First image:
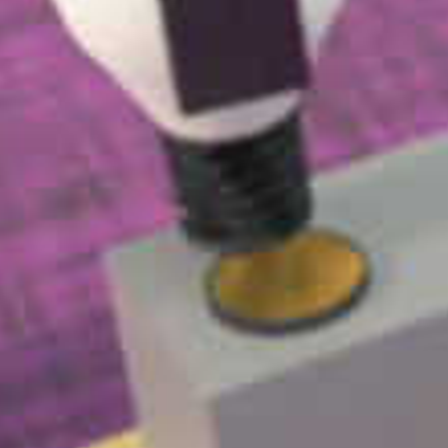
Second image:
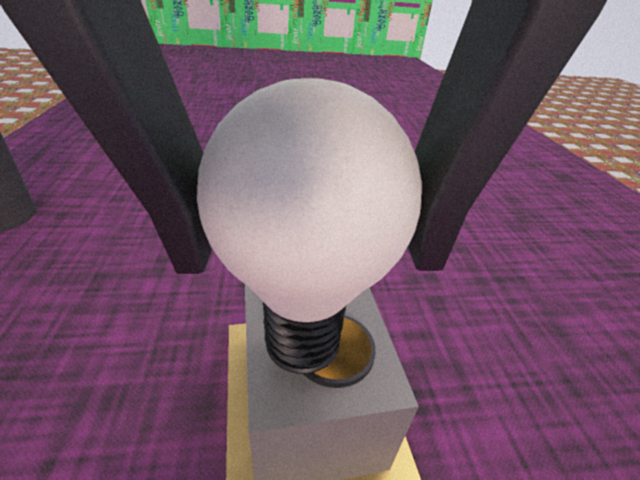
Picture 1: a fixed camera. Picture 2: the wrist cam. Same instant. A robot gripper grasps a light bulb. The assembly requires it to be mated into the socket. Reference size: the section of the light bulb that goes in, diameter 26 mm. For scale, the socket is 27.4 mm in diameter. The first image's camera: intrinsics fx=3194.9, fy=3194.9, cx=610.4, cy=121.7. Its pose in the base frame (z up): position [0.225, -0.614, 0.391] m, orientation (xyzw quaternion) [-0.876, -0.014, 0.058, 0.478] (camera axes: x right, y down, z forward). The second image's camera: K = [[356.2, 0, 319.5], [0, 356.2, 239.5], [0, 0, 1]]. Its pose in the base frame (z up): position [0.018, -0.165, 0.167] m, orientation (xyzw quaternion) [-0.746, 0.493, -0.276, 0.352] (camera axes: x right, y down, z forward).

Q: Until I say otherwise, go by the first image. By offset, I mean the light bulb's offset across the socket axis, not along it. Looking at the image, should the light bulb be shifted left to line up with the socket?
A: No
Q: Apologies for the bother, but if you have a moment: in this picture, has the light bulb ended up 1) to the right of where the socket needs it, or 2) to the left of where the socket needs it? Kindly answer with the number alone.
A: 2
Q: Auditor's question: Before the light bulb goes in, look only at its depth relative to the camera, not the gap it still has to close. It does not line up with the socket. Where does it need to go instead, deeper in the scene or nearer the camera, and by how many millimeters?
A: Nearer the camera, 11.2 mm
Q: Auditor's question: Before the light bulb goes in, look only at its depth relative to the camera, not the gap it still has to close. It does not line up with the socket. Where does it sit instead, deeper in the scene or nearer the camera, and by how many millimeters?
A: Deeper in the scene, 11.2 mm
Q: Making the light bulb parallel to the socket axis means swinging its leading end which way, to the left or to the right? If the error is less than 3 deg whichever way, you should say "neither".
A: neither
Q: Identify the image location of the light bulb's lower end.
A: (247, 219)
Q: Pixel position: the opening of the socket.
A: (286, 275)
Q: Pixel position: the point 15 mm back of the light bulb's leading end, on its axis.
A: (235, 151)
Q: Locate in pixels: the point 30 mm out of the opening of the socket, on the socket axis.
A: (262, 137)
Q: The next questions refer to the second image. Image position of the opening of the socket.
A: (334, 344)
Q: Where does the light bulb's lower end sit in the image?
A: (302, 342)
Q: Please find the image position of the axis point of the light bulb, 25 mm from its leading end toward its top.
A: (305, 290)
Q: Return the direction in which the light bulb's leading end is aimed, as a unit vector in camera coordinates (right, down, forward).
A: [-0.06, 0.80, 0.60]
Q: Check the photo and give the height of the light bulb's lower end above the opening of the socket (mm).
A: 6.2
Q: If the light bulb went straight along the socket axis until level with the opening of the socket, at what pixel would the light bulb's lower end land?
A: (301, 353)
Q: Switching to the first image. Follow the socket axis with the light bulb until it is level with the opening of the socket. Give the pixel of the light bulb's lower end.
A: (252, 247)
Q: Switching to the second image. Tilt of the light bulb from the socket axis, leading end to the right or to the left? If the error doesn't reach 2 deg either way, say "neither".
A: neither
